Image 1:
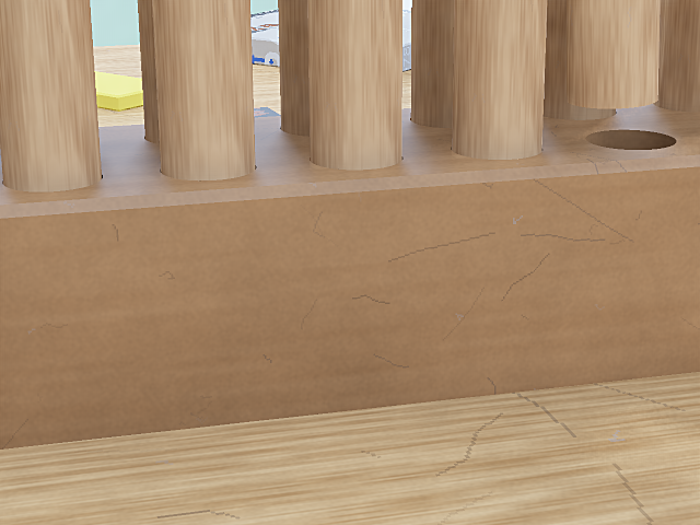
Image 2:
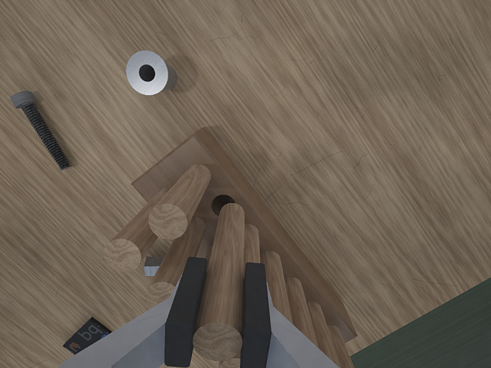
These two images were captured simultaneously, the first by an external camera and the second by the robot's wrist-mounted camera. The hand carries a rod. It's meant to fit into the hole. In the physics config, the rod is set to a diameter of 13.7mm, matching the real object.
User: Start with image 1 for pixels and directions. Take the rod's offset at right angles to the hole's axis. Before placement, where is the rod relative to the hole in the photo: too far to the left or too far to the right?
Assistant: It's too far to the left.
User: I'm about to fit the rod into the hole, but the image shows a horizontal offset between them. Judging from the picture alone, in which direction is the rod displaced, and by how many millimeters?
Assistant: Left, 3.2 mm.
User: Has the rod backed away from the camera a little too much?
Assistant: No
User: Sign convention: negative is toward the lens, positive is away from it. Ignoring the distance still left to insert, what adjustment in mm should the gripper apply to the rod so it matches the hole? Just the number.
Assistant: 4.8
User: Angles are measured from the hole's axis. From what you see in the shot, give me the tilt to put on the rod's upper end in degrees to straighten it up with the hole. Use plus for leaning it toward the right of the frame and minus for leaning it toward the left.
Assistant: 2.3°
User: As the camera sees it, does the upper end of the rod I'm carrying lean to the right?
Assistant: No
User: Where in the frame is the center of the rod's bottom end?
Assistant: (611, 99)
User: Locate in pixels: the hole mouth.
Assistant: (630, 139)
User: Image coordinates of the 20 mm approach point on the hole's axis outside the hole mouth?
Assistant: (638, 11)
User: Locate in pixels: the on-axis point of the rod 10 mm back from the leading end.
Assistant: (612, 33)
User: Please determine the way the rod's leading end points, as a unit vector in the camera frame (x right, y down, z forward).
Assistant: [0.05, 0.95, 0.31]
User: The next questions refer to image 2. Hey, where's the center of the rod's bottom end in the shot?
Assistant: (232, 214)
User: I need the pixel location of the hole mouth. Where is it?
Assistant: (223, 206)
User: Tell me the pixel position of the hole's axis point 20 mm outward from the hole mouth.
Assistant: (220, 219)
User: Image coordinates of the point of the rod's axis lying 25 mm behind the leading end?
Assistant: (229, 236)
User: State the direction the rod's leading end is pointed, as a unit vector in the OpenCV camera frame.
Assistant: [0.00, -0.31, 0.95]
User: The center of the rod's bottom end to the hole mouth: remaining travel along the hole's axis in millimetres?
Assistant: 7.2 mm
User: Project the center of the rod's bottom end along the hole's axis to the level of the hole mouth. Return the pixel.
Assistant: (233, 209)
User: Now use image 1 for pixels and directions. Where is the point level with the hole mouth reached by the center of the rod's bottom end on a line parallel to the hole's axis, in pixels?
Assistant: (609, 145)
